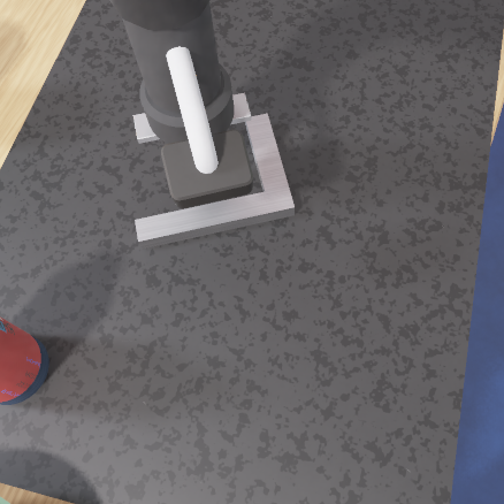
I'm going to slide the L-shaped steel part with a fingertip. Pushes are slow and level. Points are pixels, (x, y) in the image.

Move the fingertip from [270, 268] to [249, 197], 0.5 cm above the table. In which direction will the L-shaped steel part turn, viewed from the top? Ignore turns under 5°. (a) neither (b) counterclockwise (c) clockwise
b
